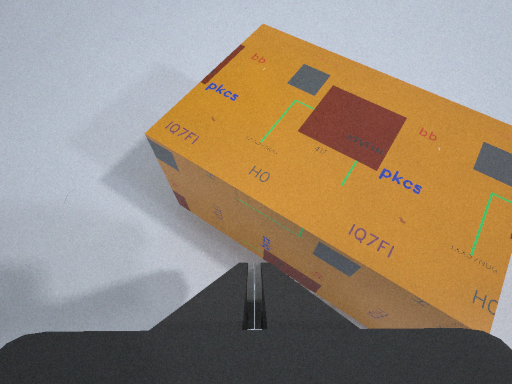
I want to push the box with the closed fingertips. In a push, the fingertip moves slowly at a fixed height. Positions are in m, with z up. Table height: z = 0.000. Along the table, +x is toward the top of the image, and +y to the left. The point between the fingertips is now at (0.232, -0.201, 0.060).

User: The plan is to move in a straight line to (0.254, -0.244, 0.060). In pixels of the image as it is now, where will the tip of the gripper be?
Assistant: (359, 219)

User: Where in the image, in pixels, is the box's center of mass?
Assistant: (326, 177)

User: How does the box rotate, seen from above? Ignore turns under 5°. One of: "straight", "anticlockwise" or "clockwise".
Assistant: anticlockwise
